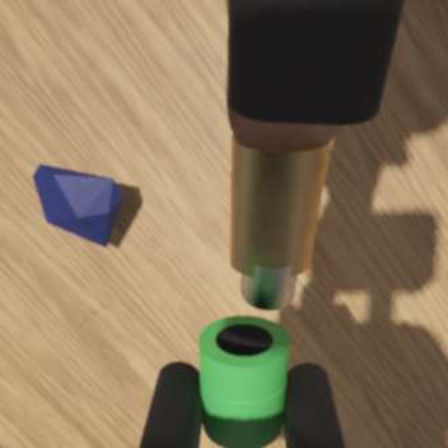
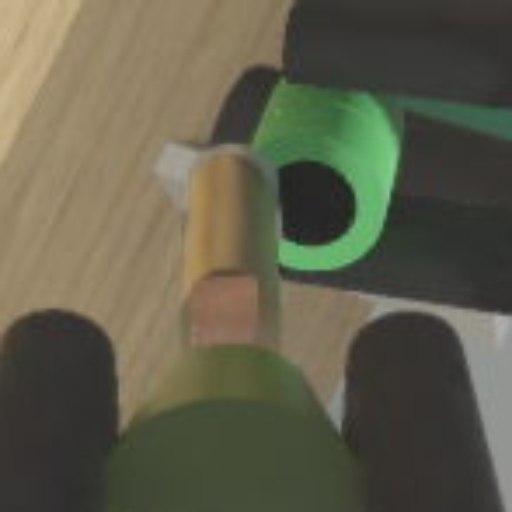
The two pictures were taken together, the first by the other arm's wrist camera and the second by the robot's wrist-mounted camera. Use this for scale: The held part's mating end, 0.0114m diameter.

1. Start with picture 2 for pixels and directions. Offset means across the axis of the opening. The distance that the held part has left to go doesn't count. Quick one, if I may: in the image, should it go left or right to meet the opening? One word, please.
right
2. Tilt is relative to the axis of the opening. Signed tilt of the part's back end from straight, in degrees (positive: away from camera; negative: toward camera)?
-4°
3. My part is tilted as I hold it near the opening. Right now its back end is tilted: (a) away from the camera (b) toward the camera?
b
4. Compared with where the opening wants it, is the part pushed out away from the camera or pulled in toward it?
Pulled in
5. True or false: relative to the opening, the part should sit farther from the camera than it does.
True
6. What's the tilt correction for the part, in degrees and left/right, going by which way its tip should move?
11° right
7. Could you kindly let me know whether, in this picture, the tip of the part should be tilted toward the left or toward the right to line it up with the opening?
The tip should be tilted toward the right.
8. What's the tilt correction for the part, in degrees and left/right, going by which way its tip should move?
11° right
